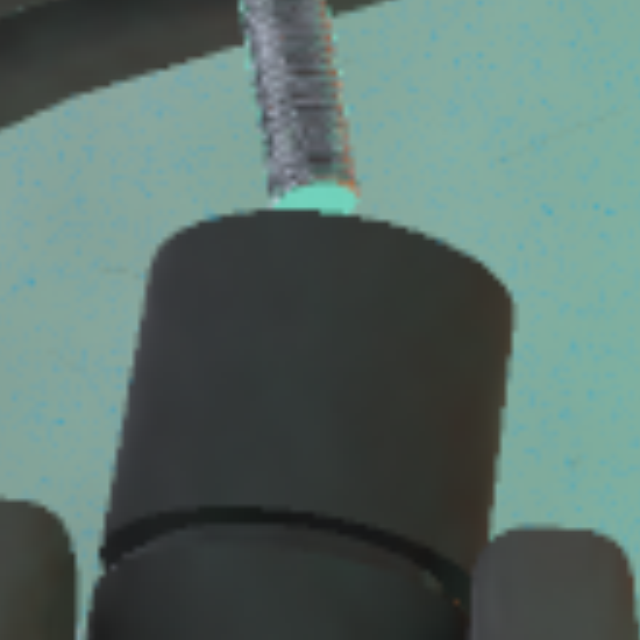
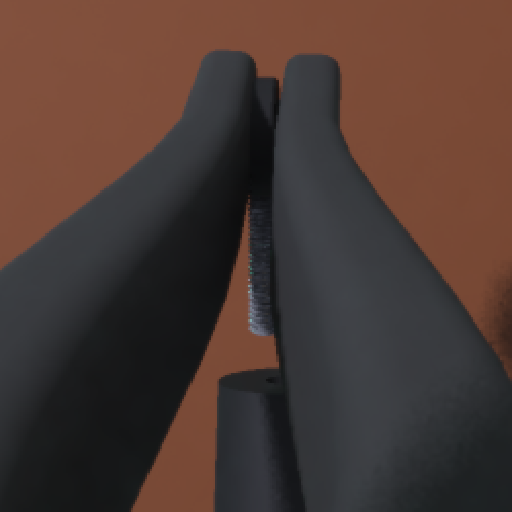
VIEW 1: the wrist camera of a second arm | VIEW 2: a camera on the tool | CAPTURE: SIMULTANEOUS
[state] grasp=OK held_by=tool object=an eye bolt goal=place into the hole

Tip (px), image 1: (315, 205)
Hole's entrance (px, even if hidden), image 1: (332, 296)
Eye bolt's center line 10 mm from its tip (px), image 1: (284, 12)
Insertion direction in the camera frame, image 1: [-0.10, 0.88, -0.47]
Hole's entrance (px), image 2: (290, 379)
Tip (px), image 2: (267, 328)
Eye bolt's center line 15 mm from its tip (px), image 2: (266, 190)
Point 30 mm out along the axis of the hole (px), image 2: (296, 96)
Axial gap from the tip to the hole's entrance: 0.55 cm
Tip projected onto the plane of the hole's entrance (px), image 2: (266, 382)
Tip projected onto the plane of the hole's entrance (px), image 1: (297, 319)
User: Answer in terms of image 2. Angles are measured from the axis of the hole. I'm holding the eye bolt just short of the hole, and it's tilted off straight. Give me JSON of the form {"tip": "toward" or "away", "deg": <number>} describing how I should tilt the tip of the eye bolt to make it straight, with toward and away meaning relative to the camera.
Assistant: {"tip": "toward", "deg": 15.6}
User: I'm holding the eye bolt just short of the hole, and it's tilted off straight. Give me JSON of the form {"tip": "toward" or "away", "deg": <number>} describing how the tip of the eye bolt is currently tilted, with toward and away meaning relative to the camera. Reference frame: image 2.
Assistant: {"tip": "away", "deg": 15.6}
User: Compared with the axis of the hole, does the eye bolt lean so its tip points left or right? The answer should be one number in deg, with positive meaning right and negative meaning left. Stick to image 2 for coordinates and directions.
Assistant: 1.7
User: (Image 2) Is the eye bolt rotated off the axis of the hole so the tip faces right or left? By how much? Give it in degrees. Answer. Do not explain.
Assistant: 1.7° right
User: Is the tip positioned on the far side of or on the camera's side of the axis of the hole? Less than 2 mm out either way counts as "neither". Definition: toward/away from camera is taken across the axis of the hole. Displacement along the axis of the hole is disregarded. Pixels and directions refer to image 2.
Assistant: neither
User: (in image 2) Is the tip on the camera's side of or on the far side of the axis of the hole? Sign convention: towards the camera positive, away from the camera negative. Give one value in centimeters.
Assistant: 0.16
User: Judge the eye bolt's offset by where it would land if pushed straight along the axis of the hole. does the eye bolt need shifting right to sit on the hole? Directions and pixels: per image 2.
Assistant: yes
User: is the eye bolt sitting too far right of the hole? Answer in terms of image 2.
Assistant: no
